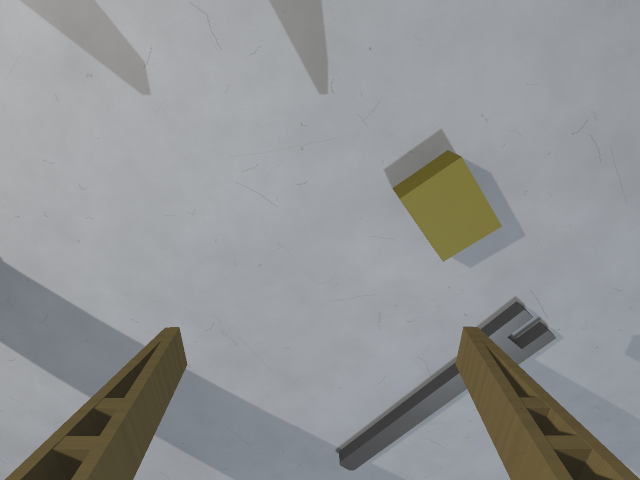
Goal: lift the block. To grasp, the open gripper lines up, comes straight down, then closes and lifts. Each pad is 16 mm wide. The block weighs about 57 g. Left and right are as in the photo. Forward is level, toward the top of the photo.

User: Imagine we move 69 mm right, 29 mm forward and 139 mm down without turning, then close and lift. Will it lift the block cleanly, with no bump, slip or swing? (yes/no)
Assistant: no

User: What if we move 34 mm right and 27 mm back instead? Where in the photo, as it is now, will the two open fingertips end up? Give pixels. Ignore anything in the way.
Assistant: [287, 403] and [539, 403]

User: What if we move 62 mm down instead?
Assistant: [228, 261] and [413, 260]

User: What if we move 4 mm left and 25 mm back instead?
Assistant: [183, 399] and [436, 399]
